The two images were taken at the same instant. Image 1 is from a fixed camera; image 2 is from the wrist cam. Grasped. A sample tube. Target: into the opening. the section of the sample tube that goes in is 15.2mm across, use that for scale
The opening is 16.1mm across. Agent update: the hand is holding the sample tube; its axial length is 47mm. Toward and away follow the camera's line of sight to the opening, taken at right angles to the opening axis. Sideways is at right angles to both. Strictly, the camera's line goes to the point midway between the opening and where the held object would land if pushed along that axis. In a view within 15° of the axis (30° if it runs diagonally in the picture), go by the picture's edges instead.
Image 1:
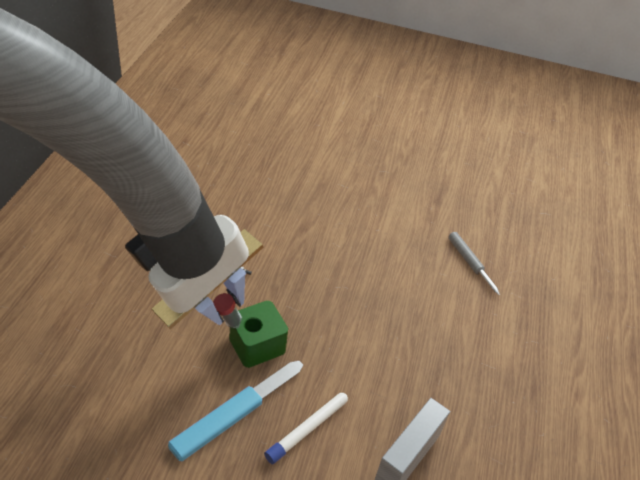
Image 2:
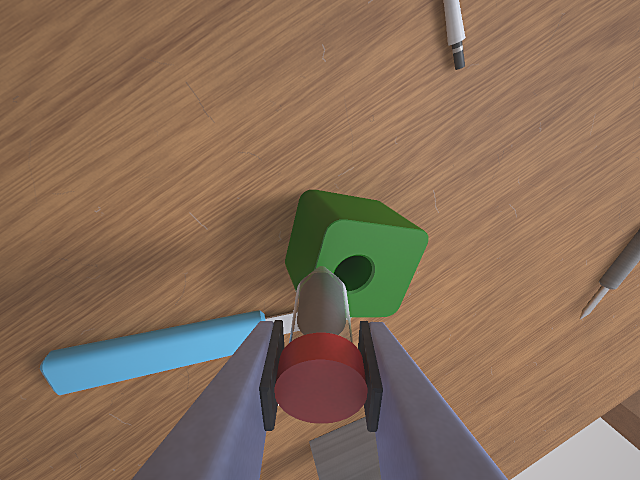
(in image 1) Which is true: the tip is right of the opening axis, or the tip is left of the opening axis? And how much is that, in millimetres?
Left, 14.3 mm
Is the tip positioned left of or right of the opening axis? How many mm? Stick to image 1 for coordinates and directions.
Left, 14.3 mm
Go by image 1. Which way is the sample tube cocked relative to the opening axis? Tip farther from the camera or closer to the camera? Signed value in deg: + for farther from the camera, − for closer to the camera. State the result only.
10
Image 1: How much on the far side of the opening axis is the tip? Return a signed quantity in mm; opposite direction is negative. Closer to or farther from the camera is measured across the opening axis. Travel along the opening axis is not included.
-4.3
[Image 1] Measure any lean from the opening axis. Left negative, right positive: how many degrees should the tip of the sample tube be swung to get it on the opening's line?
-16°
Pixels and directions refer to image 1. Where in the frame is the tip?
(237, 326)
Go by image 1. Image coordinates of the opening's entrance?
(253, 324)
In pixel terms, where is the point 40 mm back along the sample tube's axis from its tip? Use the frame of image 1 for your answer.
(225, 306)
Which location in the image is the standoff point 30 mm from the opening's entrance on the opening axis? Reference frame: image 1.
(254, 304)
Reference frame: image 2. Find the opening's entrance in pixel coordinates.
(353, 275)
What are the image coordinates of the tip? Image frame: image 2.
(321, 270)
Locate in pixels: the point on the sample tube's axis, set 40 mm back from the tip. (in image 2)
(321, 365)
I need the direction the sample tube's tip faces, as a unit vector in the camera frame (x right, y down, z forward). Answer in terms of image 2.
[0.01, -0.41, 0.91]
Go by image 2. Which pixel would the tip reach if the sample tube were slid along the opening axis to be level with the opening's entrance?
(319, 267)
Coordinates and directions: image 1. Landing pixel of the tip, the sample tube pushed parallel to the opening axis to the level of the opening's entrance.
(237, 328)
